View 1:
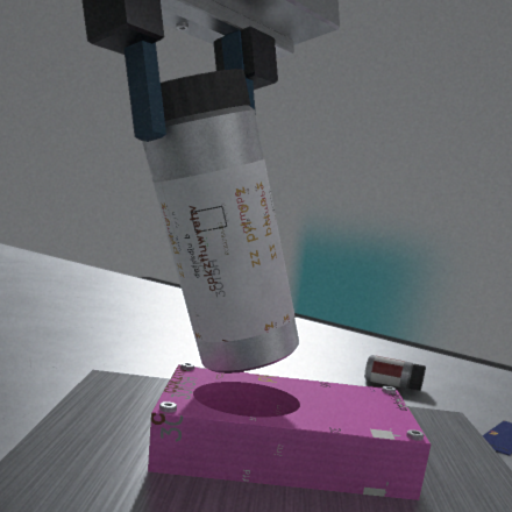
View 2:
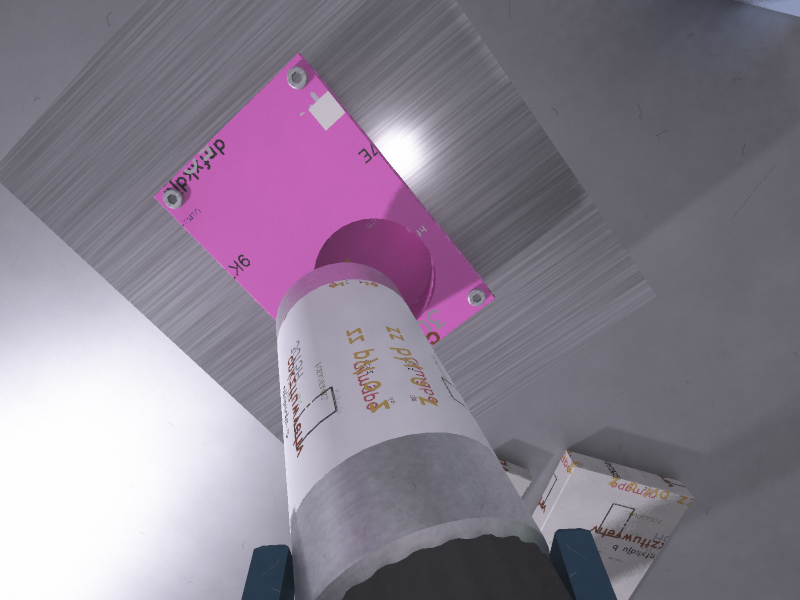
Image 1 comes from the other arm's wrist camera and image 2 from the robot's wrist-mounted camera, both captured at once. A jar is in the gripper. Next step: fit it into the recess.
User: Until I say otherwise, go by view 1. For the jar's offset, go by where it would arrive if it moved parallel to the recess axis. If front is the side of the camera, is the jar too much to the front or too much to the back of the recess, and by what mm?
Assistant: Too much to the back, 15 mm.
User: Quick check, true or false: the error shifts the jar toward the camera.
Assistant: False
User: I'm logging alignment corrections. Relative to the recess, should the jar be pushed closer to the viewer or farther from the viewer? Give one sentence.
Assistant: It should be pushed closer to the viewer.
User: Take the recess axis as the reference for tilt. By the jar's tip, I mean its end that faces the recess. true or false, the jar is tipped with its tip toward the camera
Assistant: false
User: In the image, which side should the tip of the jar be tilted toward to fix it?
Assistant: Left
